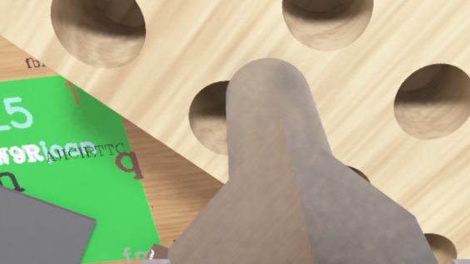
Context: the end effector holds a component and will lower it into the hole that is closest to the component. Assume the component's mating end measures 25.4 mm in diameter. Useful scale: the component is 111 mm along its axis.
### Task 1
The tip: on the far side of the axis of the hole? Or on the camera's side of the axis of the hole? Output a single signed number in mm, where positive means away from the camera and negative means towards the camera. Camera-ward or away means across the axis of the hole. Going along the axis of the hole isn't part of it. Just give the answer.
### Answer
-10.5
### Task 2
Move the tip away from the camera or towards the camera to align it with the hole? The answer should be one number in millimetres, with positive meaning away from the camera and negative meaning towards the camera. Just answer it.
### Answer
10.5
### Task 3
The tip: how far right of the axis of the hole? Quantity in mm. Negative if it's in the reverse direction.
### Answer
10.9
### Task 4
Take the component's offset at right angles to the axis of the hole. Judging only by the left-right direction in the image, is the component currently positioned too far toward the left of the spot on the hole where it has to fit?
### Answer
No
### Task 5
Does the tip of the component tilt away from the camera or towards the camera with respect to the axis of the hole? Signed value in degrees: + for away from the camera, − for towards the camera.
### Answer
1
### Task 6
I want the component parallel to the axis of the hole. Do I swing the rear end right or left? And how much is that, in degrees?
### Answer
Left, 5°
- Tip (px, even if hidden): [268, 96]
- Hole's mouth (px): [230, 119]
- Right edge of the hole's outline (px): [271, 124]
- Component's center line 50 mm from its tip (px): [284, 183]
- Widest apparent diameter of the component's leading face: 71 px
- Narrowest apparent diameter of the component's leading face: 66 px
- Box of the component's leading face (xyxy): [232, 62, 303, 129]
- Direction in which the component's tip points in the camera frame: [-0.14, -0.58, 0.80]
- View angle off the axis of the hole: 26°
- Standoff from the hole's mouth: 3.5 mm
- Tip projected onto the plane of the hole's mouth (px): [268, 92]
